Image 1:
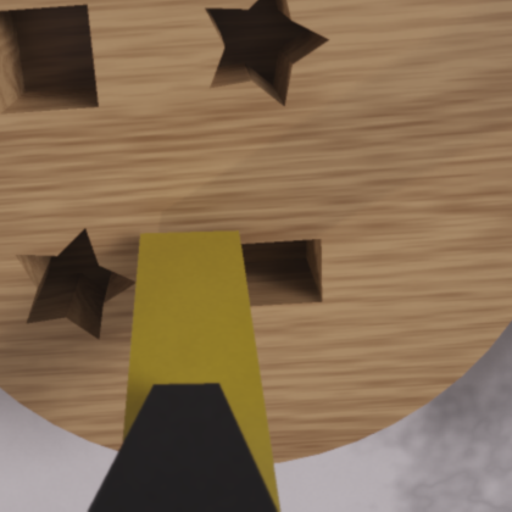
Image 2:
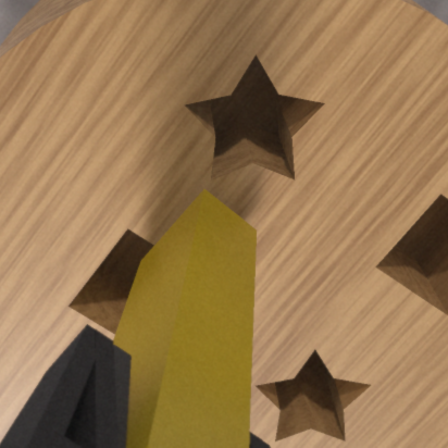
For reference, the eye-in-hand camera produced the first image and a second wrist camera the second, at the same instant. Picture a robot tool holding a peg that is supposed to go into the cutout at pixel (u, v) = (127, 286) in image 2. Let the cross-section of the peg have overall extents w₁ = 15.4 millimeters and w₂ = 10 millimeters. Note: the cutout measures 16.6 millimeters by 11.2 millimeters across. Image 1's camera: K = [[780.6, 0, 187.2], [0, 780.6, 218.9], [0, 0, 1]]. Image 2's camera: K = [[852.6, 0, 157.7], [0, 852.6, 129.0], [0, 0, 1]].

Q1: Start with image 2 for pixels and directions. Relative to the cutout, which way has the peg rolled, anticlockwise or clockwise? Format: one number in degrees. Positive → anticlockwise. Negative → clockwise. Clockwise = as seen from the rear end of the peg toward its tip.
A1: -3
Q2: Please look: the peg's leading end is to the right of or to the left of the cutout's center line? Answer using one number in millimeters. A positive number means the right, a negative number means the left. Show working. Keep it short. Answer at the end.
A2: Tip at (198, 242), cutout at (127, 286)
Gap along the axis ≈ 0.8 mm
Pushed straight in, it lands at (198, 240)
Its miss has a component of 70.9 px to the right
Scale that way ≈ 6.49 px/mm
Offset = 70.9 / 6.49 = 10.9 mm
=> +10.9
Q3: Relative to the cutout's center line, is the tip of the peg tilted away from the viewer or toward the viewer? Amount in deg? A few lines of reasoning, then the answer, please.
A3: If it were straight, the peg would be seen about 27° from end-on
It's seen about 23° from end-on
Its rear end leans 27 - 23 = 4° toward the viewer, so its tip points away from the viewer
=> 4° away
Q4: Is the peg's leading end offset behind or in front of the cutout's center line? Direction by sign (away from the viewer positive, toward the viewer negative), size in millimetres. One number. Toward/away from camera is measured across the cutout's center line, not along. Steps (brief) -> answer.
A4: Image 2: tip at (198, 242), cutout at (127, 286)
Image 1: tip at (190, 256), cutout at (270, 273)
Let g be the gap along the axis, d the offset away from image 2's camera, and s the offset to the right in image 2
s ≈ 10.9 mm
In image 2 it looks -7.3 mm out along the axis: 0.5 g + 0.86 d - 0.07 s = -7.3
In image 1 it looks -5.6 mm out along the axis: 0.41 g - 0.39 d - 0.83 s = -5.6
Solving: g = 0.8 mm, d = -8.0 mm
=> -8.0
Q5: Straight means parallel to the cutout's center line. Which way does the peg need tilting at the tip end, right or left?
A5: Left
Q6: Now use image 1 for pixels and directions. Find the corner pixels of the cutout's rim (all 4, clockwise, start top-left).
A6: (217, 245), (321, 238), (322, 301), (221, 308)
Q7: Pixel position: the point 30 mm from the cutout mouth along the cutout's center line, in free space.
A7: (293, 368)
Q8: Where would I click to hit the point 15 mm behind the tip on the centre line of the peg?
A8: (191, 308)
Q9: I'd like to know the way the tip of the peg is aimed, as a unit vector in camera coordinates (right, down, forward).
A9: [-0.01, -0.46, 0.89]
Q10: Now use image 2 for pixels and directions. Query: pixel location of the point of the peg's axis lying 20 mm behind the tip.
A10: (186, 303)
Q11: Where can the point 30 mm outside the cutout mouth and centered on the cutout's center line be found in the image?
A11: (117, 410)
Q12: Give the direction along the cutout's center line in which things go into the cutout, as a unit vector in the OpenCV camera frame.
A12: [0.01, -0.33, 0.94]
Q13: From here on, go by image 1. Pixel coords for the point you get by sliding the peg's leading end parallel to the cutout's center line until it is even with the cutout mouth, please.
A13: (190, 254)
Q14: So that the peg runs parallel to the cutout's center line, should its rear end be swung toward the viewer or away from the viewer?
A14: Toward
